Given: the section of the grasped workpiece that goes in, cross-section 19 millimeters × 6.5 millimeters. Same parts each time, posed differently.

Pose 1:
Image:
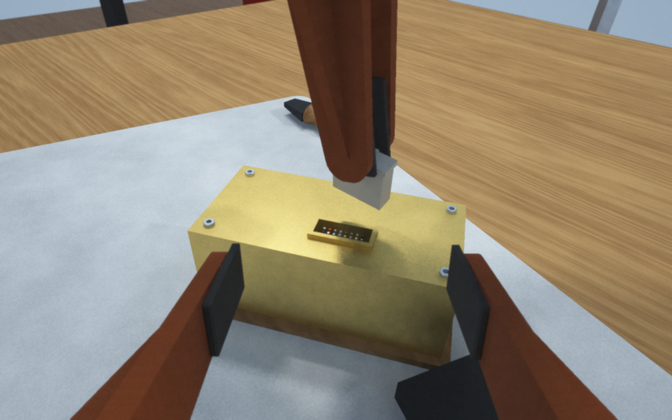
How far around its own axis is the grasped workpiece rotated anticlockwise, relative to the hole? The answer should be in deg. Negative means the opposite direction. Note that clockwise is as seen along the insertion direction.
-21
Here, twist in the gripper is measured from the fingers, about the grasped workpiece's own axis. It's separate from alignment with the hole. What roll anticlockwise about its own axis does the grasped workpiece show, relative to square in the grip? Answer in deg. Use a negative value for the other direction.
-9
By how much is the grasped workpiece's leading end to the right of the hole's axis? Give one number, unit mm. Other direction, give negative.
+5
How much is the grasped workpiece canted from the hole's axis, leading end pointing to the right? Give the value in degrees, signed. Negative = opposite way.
+1
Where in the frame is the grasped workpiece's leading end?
[360, 193]
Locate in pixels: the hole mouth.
[343, 230]
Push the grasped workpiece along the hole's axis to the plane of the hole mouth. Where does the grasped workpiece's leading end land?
[358, 219]
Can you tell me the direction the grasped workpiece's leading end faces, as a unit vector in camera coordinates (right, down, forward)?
[0.00, 0.67, 0.74]

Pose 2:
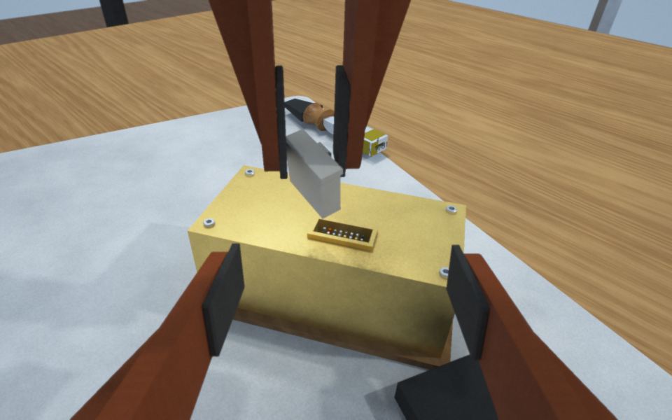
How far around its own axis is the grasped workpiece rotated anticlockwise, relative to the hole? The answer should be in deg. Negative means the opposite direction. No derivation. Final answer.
-40
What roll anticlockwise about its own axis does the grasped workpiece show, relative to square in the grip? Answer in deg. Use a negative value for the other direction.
+28
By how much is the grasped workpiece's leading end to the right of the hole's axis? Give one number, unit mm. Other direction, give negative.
-10
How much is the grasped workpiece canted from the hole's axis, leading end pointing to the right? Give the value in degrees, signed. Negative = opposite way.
+2
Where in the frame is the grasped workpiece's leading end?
[314, 195]
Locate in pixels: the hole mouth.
[343, 230]
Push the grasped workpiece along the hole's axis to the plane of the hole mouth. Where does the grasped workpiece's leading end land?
[314, 240]
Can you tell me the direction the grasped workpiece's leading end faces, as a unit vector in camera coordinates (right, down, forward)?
[0.01, 0.65, 0.76]

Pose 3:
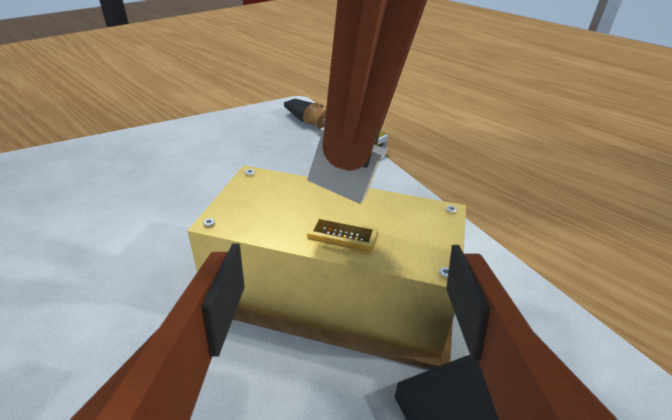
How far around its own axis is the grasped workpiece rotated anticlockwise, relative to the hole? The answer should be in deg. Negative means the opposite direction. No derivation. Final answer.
-6
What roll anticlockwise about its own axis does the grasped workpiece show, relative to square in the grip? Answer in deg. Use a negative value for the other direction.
-7
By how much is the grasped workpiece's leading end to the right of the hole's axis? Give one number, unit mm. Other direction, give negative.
-3
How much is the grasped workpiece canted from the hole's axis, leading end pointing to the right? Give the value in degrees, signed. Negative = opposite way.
-15
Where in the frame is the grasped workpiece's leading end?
[336, 189]
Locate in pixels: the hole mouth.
[343, 230]
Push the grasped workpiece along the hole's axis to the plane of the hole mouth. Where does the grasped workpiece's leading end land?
[334, 229]
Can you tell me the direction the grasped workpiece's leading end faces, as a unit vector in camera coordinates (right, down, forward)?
[-0.30, 0.84, 0.45]

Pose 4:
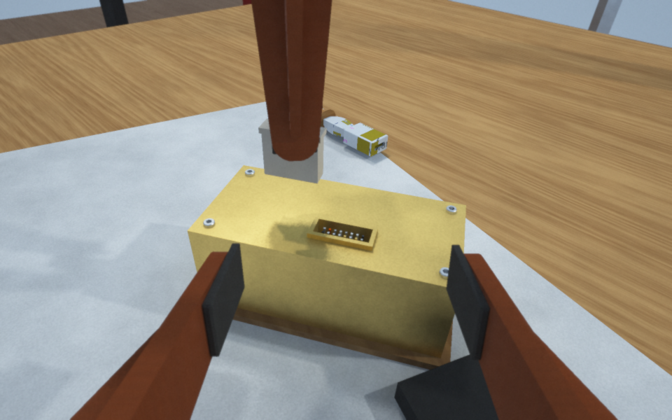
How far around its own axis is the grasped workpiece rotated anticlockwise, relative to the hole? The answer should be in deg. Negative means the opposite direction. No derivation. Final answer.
0
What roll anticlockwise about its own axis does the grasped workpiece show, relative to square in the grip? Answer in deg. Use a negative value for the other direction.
-23
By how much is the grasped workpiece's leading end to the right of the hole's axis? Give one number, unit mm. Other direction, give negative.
-17
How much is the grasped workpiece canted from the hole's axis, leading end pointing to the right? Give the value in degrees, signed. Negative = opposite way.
0
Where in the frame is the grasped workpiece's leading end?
[293, 174]
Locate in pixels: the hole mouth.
[343, 230]
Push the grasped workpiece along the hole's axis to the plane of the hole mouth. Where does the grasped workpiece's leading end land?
[295, 210]
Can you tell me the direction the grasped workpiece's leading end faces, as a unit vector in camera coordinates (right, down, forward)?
[-0.03, 0.79, 0.61]

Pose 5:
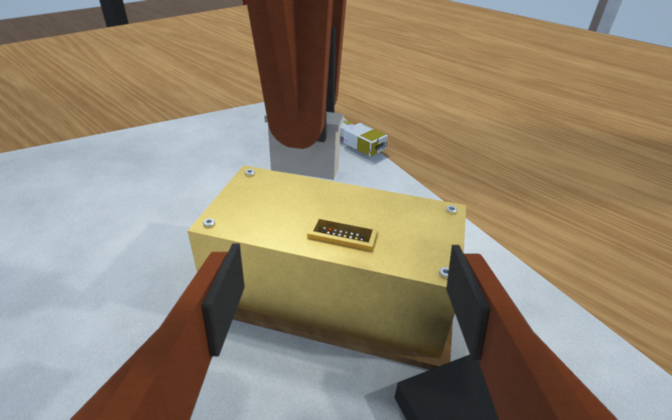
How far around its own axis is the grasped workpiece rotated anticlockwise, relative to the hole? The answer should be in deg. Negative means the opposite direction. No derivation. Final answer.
+3
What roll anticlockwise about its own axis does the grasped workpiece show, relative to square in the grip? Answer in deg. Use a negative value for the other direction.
0
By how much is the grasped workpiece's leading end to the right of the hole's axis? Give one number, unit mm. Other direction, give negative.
-13
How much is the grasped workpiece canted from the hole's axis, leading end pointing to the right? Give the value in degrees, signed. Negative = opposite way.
0
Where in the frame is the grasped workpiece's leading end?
[305, 170]
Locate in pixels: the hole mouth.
[343, 230]
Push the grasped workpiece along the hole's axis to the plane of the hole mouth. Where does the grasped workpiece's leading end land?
[305, 239]
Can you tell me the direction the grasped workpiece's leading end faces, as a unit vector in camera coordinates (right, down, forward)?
[-0.04, 0.79, 0.61]

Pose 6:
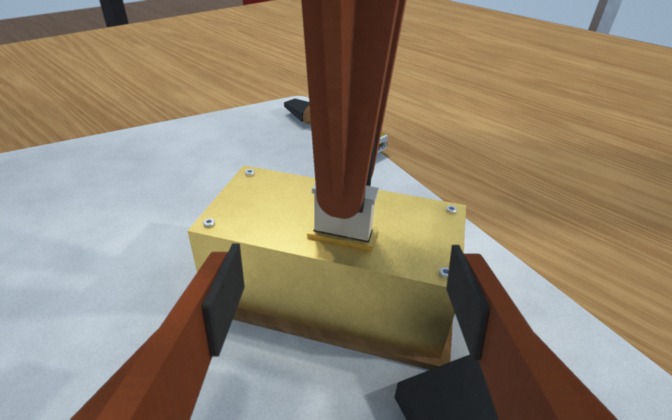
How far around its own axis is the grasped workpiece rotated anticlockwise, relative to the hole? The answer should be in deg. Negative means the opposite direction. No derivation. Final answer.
0
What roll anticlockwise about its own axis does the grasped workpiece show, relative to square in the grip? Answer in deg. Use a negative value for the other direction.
0
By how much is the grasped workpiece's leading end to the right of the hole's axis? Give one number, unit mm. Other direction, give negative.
0
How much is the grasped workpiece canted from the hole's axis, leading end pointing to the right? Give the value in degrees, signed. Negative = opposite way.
0
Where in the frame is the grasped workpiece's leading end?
[343, 230]
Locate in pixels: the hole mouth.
[343, 230]
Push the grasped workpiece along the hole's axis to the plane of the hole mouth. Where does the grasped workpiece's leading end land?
[343, 230]
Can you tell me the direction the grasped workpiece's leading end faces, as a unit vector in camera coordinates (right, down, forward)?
[-0.04, 0.79, 0.61]

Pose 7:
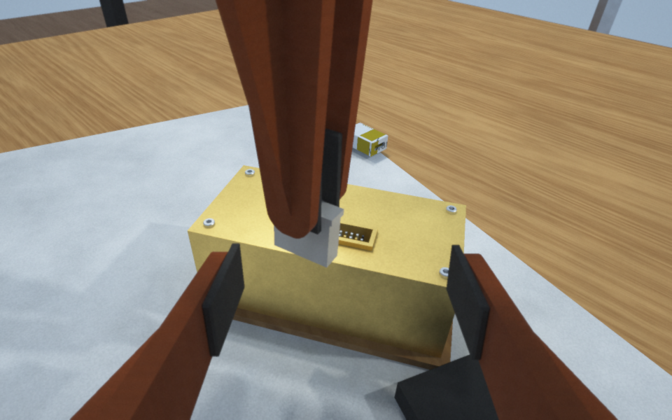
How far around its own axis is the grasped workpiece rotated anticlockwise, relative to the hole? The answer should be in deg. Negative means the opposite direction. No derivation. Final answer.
-14
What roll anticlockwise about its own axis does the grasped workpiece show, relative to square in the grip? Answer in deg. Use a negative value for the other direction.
0
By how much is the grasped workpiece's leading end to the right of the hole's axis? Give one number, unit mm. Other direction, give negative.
-12
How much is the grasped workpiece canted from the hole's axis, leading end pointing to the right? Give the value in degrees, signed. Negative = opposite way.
-2
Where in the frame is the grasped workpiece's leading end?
[305, 251]
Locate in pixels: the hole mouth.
[343, 230]
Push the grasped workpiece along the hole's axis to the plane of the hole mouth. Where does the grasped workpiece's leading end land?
[305, 262]
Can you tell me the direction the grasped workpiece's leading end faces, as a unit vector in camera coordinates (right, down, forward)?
[-0.06, 0.83, 0.55]

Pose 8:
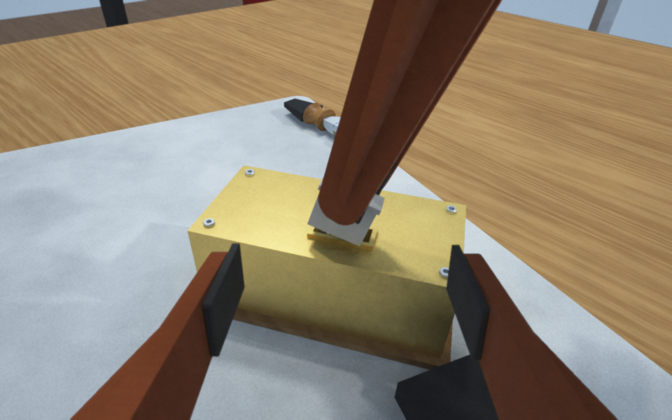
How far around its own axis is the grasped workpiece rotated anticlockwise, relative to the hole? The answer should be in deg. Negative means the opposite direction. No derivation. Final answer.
+1
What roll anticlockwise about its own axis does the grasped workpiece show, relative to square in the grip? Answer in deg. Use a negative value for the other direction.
+13
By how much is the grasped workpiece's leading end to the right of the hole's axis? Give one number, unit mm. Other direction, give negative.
-3
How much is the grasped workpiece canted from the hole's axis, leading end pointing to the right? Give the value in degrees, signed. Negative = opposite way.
-16
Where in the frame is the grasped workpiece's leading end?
[335, 229]
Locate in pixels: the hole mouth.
[343, 230]
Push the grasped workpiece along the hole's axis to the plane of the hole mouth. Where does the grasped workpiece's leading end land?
[335, 235]
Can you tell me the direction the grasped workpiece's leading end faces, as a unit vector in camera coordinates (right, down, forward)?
[-0.30, 0.70, 0.65]
